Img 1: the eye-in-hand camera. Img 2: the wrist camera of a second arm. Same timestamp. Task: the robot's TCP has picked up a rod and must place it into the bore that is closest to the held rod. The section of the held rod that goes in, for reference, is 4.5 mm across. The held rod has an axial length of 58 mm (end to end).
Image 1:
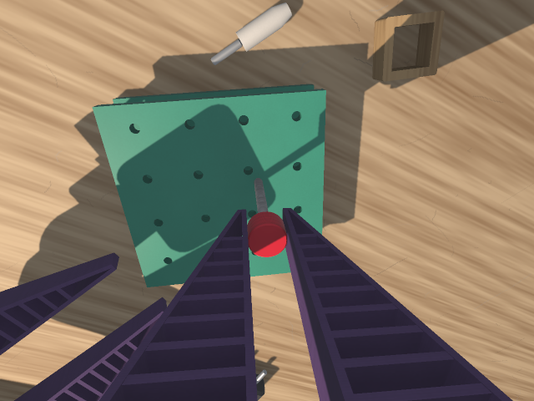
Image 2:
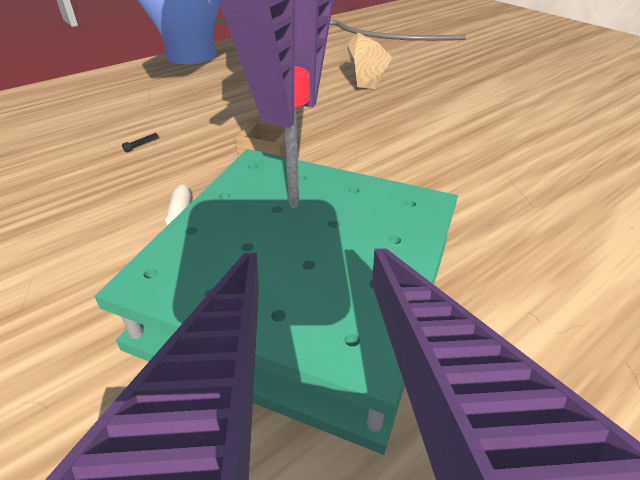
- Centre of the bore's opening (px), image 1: (248, 170)
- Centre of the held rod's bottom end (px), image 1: (258, 180)
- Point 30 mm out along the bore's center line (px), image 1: (250, 194)
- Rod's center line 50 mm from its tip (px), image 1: (265, 229)
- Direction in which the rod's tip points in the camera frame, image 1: [-0.09, -0.44, 0.89]
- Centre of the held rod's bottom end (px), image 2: (294, 206)
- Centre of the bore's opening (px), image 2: (277, 209)
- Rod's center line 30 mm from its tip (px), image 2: (291, 144)
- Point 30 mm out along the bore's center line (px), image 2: (272, 147)
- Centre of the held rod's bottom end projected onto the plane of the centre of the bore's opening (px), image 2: (294, 206)
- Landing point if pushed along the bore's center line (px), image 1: (257, 180)

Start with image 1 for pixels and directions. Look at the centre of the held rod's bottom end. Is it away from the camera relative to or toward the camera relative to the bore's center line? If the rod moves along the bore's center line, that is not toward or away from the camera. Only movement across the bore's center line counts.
Away

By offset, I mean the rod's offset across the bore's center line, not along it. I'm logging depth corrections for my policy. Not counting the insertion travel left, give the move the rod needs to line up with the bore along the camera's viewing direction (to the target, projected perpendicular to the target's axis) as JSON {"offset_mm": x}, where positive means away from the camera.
{"offset_mm": -6}
